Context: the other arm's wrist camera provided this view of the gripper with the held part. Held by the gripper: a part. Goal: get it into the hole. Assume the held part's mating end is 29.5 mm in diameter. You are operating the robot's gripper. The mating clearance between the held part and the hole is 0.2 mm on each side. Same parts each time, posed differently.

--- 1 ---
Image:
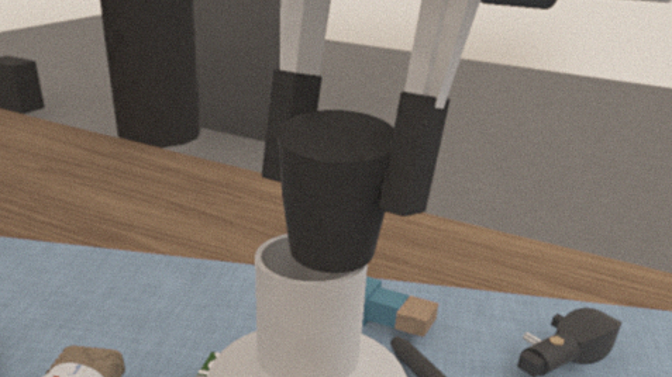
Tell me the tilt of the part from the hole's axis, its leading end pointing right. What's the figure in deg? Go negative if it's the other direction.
0
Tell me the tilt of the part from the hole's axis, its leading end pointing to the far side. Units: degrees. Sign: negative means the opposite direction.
7
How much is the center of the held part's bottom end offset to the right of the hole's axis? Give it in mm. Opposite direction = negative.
6.1
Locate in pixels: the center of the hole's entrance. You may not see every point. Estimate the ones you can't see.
(311, 256)
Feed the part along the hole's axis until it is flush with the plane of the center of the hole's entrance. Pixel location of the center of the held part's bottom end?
(331, 256)

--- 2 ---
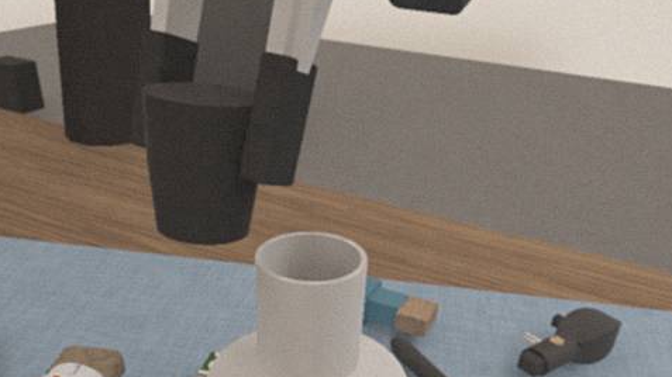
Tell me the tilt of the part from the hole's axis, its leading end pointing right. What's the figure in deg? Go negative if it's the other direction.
-5
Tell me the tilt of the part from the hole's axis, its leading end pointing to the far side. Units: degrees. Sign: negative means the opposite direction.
-5
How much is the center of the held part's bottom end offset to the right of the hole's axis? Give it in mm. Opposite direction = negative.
-30.6
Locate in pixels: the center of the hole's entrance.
(311, 256)
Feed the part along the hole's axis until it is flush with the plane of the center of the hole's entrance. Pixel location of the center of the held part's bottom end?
(206, 267)

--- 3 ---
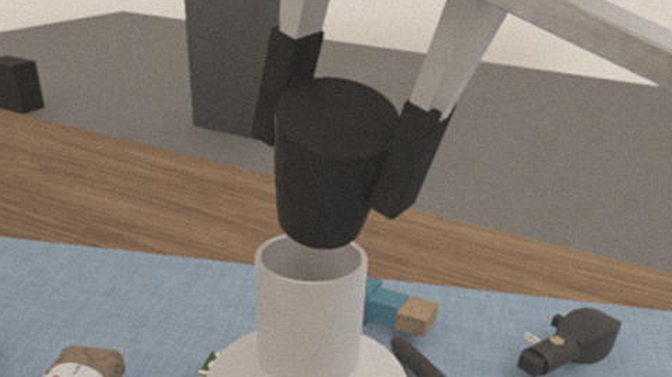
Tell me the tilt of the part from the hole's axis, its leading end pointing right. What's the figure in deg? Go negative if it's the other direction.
-6
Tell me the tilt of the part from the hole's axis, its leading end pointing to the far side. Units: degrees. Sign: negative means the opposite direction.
21
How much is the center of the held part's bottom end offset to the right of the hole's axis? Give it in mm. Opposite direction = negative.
2.2
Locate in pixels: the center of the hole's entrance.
(311, 256)
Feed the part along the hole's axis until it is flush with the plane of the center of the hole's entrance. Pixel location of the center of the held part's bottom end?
(319, 252)

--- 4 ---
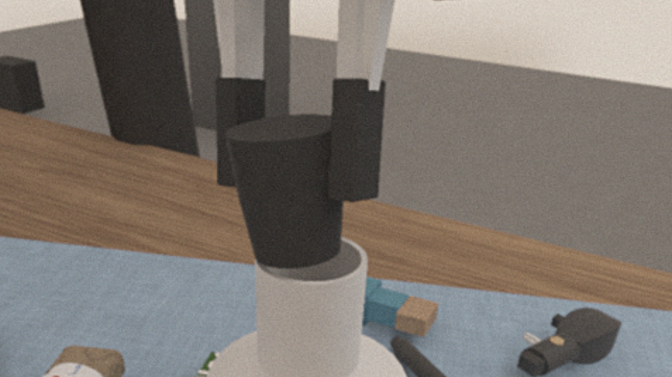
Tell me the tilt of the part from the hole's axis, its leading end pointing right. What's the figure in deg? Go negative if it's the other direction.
7
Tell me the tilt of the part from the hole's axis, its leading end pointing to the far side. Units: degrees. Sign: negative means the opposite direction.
-5
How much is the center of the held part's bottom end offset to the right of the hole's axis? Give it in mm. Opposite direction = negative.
-4.0
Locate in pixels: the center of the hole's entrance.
(311, 256)
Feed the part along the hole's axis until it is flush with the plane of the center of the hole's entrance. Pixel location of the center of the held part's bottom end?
(297, 260)
